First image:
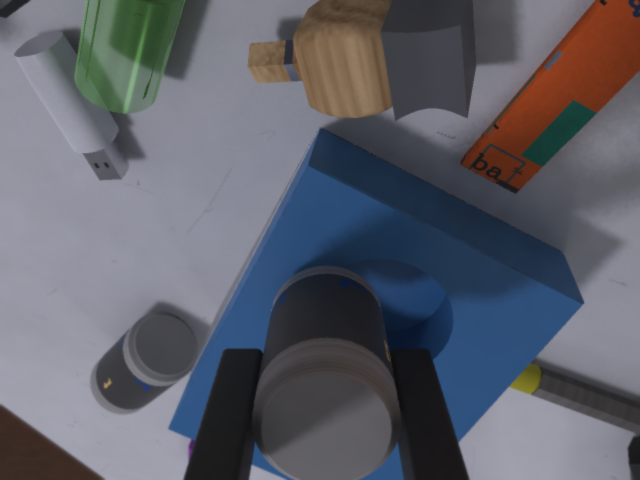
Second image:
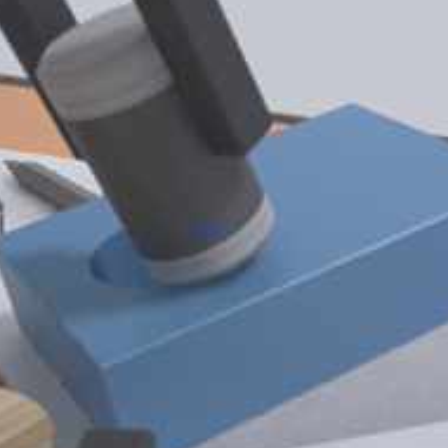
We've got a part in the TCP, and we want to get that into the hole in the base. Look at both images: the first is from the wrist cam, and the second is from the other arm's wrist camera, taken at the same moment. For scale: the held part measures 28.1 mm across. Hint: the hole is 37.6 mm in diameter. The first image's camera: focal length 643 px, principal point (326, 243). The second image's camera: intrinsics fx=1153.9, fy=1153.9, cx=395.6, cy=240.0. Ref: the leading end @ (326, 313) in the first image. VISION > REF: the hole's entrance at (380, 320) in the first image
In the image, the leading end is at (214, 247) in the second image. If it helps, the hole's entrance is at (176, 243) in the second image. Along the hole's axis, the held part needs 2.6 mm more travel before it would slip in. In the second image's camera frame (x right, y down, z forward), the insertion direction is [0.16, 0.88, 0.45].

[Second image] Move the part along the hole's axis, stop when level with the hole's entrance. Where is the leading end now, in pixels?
(217, 258)

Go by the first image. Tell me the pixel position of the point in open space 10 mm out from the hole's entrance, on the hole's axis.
(379, 344)

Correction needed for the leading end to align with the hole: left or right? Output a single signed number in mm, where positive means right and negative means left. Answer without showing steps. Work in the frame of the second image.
-7.5

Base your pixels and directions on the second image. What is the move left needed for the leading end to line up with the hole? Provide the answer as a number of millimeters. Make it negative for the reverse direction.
7.5

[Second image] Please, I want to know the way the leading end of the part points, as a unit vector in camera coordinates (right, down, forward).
[0.33, 0.79, 0.52]

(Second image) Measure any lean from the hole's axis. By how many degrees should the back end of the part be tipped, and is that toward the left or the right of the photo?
11°, toward the right.

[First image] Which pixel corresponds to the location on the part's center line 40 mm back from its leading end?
(326, 400)

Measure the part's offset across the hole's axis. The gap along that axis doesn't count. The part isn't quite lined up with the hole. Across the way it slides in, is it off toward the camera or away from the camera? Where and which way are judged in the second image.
toward

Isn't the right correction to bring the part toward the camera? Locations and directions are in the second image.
No

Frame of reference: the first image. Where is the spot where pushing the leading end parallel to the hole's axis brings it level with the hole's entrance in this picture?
(327, 307)

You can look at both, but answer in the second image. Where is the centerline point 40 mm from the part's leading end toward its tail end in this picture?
(126, 79)

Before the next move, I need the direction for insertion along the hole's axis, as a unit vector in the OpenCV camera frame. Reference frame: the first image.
[0.10, -0.49, 0.86]

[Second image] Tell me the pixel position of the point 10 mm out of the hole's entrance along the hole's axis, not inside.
(164, 202)

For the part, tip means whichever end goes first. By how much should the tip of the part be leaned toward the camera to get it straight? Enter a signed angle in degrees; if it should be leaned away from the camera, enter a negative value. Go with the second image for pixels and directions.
3°

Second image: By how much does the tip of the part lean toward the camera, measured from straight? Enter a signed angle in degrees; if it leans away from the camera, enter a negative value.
-3°

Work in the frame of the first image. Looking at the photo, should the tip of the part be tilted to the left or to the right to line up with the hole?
To the right.

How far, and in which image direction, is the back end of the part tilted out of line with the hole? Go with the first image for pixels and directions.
5° to the right
